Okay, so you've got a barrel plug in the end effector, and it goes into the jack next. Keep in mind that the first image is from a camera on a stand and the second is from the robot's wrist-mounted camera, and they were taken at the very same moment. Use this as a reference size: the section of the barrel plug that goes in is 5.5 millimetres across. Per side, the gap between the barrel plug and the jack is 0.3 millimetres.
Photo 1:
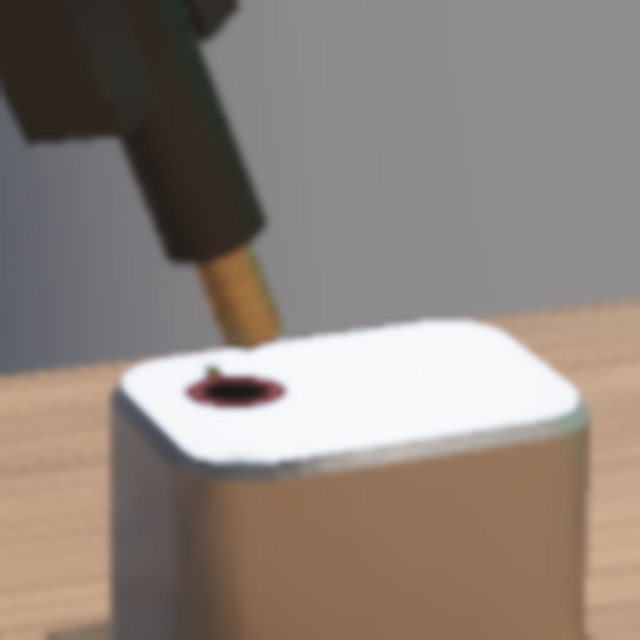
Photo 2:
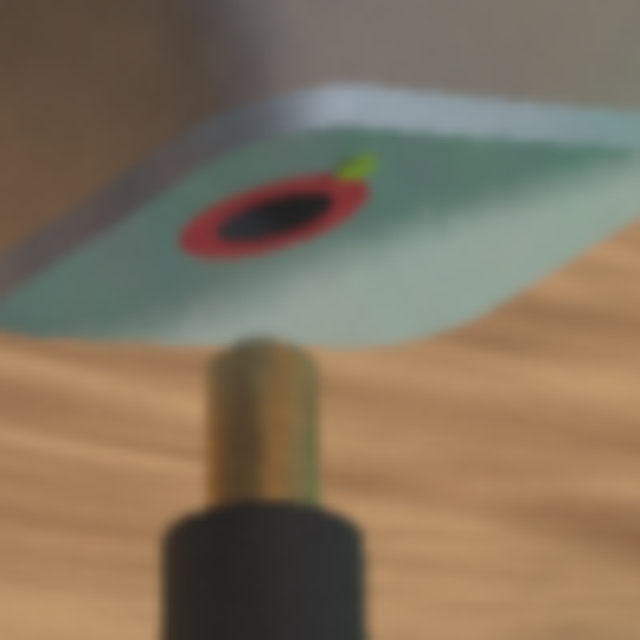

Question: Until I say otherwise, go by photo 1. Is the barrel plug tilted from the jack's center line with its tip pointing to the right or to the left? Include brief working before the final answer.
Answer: Tip at x=257, y=341
30 mm back along its center line: x=141, y=47
If it were straight, that would be at x=259, y=12
The difference has a component of 117.0 px to the left
At about 11.81 px/mm, that's 117.0 / 11.81 = 9.9 mm
Its rear end leans asin(9.9 / 30) = 19° that way, so its tip points to the right
Final answer: right

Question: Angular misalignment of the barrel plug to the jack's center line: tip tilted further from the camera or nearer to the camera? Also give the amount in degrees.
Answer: further, 8 deg

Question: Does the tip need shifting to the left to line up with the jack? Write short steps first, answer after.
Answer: Tip at x=257, y=341, jack at x=235, y=391
Gap along the axis ≈ 6.0 mm
Pushed straight in, it lands at x=256, y=406
Its miss has a component of 21.1 px to the right
Scale that way ≈ 11.35 px/mm
Offset = 21.1 / 11.35 = 1.9 mm
Final answer: yes

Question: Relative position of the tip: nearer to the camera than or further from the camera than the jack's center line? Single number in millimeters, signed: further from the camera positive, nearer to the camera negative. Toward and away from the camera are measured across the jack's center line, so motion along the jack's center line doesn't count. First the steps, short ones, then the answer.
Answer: Photo 1: tip at x=257, y=341, jack at x=235, y=391
Photo 2: tip at x=262, y=355, jack at x=274, y=217
Let g be the gap along the axis, d the offset away from photo 1's camera, and s the offset to the right in photo 1
s ≈ 1.9 mm
In photo 1 it looks 4.4 mm out along the axis: 0.93 g + 0.36 d = 4.4
In photo 2 it looks -2.8 mm across the axis (right is positive): 0.94 d + 0.34 s = -2.8
Solving: g = 6.2 mm, d = -3.7 mm
Final answer: -3.7
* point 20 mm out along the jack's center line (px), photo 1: x=236, y=177
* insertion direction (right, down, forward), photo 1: [-0.03, 0.97, 0.26]
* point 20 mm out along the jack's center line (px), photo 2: x=400, y=577
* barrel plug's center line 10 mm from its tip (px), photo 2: x=263, y=525
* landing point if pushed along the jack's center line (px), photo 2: x=228, y=251

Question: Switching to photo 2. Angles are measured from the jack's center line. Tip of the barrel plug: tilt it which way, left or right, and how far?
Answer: 14° to the left

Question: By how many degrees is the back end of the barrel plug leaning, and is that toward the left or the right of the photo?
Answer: 14°, toward the left.
